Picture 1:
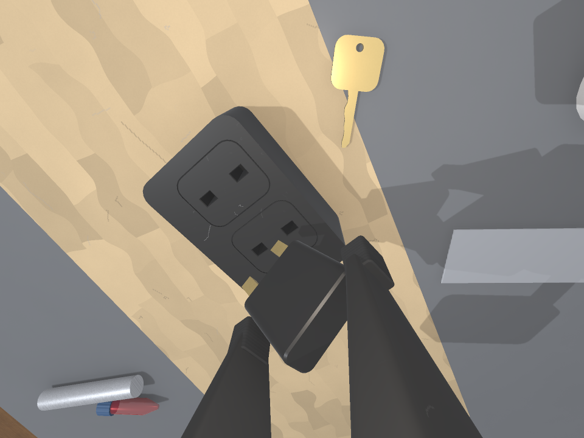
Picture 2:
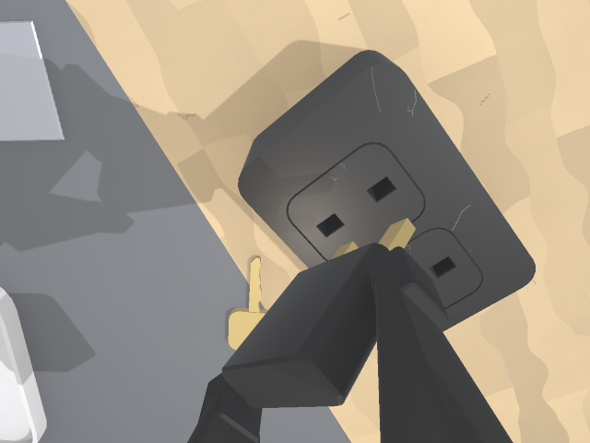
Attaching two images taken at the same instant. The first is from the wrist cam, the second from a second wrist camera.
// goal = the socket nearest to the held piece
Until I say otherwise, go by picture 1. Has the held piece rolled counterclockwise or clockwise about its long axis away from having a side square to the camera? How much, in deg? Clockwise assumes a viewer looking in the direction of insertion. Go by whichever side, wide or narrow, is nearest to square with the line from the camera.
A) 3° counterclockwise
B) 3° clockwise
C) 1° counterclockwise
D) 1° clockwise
A
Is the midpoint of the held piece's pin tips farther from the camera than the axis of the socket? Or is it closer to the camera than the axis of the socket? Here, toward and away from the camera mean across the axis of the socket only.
farther
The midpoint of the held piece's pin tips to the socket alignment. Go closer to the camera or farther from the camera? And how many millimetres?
1.7 mm closer
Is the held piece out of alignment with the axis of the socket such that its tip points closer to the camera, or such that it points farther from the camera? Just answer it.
farther
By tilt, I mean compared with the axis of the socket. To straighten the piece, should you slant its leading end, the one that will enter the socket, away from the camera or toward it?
toward
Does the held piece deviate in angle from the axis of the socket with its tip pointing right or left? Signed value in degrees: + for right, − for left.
-26
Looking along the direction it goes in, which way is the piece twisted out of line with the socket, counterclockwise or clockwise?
It's twisted 3° counterclockwise out of line.
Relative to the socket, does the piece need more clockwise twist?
Yes.
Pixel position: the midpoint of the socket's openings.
(274,239)
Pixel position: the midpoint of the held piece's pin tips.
(262,264)
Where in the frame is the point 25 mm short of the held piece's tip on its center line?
(285,284)
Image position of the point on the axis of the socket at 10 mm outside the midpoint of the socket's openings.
(272,248)
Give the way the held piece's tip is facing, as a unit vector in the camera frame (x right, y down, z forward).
[-0.47, -0.19, 0.86]
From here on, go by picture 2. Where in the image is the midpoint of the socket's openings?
(355,208)
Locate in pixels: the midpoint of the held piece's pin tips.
(375,237)
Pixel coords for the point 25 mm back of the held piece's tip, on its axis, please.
(338,292)
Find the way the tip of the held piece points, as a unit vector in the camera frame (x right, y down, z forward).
[0.52, -0.56, 0.65]
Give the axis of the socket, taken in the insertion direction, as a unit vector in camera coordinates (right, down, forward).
[0.03, -0.45, 0.89]
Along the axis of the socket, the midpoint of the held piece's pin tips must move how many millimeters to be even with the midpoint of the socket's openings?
23.1 mm
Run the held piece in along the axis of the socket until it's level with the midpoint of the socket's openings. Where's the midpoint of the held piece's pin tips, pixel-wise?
(366,205)
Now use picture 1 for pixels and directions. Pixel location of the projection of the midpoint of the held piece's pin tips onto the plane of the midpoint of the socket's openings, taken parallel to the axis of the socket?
(267,240)
